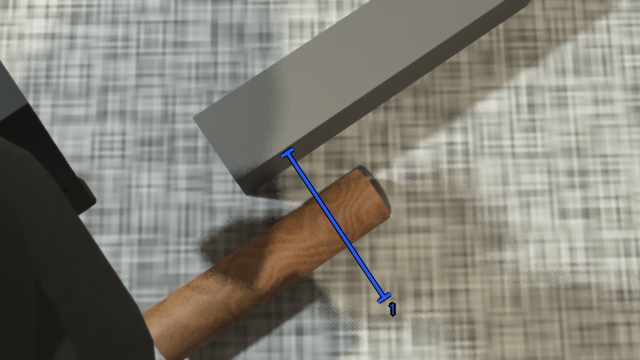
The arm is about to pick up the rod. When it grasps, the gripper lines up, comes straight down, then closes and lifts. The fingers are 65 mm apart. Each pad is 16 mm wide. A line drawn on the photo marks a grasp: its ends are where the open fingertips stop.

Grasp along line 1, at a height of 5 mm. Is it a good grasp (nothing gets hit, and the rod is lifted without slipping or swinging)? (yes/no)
no
